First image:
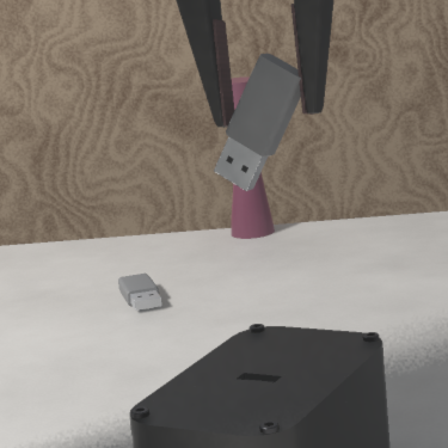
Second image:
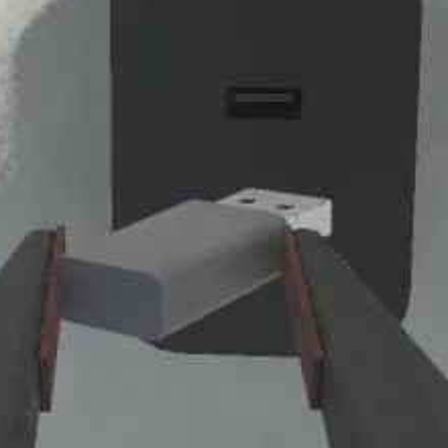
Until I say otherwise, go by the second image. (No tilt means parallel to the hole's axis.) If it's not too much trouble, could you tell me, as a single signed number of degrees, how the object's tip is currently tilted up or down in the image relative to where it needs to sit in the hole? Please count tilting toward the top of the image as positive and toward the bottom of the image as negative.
+5°
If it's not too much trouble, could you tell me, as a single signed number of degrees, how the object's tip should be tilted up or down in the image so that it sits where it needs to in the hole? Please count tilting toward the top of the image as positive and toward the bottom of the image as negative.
-5°
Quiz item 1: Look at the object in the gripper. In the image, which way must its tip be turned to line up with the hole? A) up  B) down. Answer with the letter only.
B
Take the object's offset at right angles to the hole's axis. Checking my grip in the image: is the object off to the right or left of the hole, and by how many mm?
Right, 6 mm
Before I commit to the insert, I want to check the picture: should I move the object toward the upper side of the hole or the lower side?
Move it toward the upper side in the picture.
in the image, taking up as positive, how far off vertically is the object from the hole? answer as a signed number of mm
-7 mm
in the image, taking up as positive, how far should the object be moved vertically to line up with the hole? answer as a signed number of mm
+7 mm
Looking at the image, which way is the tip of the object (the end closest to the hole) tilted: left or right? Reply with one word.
right
